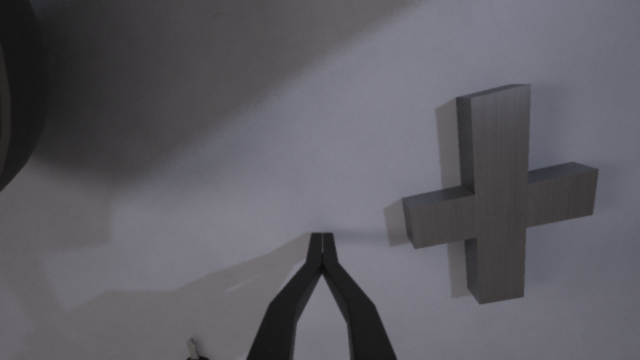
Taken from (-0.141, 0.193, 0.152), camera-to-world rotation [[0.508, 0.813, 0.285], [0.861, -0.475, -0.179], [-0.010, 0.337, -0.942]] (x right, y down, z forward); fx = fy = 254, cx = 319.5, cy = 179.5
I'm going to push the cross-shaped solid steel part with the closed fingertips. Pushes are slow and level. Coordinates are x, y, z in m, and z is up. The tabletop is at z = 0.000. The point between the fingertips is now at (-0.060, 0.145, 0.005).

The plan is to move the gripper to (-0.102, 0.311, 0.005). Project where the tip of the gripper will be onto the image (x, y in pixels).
(564, 34)

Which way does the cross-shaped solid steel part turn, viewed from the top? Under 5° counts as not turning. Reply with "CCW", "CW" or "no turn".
CW

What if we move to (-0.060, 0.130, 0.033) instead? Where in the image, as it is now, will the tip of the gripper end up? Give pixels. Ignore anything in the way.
(299, 277)
